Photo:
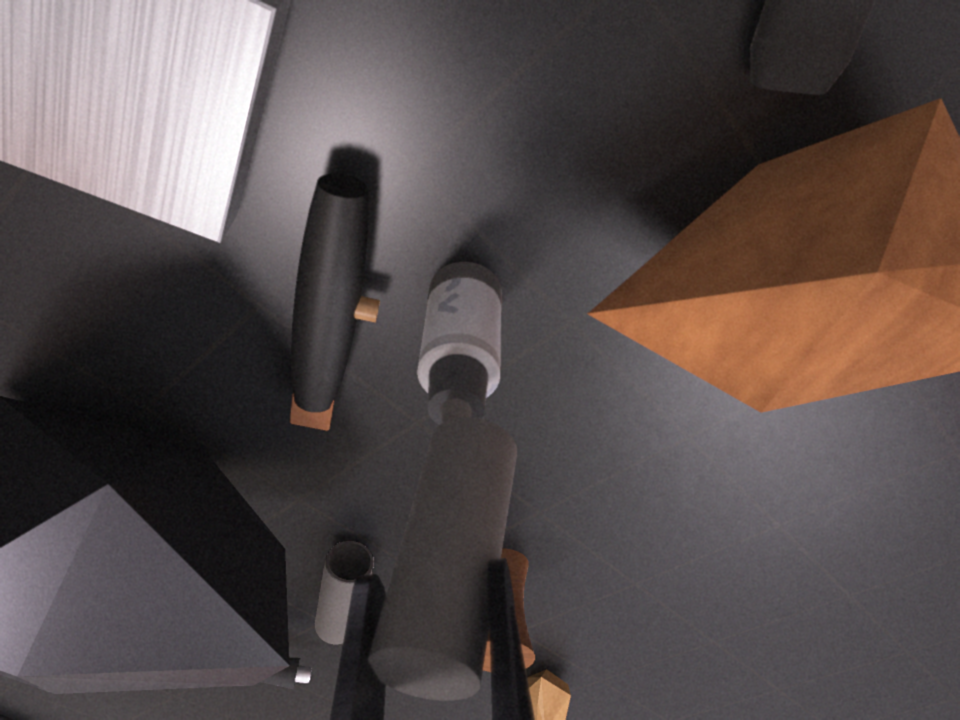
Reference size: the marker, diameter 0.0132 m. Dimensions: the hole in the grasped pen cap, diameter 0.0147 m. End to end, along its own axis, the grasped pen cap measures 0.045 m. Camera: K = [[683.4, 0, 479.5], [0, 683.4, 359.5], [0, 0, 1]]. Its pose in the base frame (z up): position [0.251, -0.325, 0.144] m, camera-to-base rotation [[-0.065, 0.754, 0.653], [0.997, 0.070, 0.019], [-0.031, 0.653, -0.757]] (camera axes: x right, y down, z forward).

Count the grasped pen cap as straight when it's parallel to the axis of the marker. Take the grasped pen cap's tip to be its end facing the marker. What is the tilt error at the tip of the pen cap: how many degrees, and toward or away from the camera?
1.7° toward the camera
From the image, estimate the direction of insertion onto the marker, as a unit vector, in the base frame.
[0.00, 0.00, -1.00]
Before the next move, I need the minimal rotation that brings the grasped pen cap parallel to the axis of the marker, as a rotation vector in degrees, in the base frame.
[-7, -2, 0]
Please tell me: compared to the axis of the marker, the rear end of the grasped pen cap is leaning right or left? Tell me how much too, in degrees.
7.4° left
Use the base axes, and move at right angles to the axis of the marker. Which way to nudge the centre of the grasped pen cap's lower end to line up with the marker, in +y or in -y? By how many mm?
4 mm -y
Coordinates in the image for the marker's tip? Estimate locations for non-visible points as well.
[453, 434]
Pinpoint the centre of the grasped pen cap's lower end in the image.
[474, 446]
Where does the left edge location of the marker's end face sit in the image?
[444, 433]
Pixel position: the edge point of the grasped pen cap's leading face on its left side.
[431, 439]
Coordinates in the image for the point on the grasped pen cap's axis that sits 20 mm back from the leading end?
[455, 531]
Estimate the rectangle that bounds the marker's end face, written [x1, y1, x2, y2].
[444, 427, 463, 441]
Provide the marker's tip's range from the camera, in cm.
13.9 cm
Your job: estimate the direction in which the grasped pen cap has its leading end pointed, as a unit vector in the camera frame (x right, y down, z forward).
[0.16, -0.66, 0.73]
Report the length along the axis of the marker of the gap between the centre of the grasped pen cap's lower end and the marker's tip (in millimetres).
3
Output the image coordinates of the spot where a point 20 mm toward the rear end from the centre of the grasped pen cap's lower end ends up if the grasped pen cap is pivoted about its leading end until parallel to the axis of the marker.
[469, 531]
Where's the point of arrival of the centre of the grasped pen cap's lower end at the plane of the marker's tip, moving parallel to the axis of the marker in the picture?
[474, 434]
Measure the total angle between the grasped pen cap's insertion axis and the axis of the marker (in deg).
7.6
